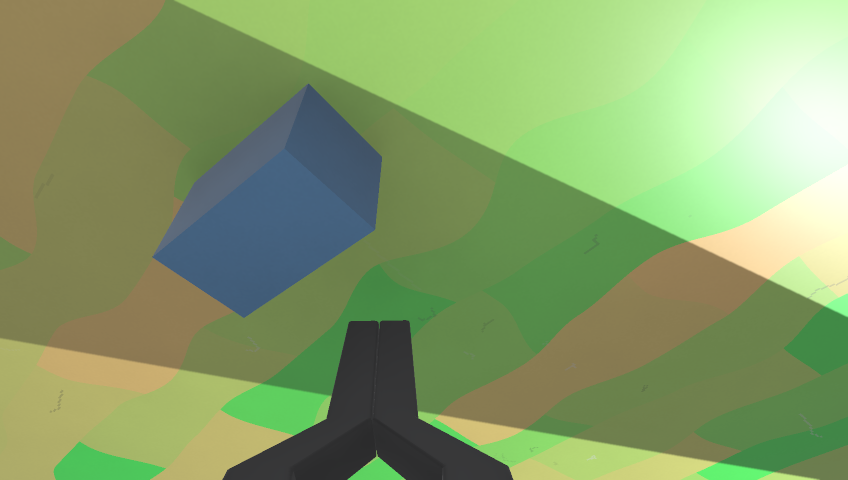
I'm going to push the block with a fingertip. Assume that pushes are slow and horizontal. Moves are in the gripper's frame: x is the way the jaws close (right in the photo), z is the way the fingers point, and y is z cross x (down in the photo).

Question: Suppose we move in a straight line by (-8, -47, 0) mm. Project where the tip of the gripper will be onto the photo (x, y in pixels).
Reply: (319, 178)

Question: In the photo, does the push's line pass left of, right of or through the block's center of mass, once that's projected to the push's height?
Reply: Right of it

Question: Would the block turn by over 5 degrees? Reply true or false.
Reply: true

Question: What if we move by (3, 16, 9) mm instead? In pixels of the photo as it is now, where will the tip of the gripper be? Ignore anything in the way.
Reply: (397, 353)

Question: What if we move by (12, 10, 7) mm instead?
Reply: (431, 346)
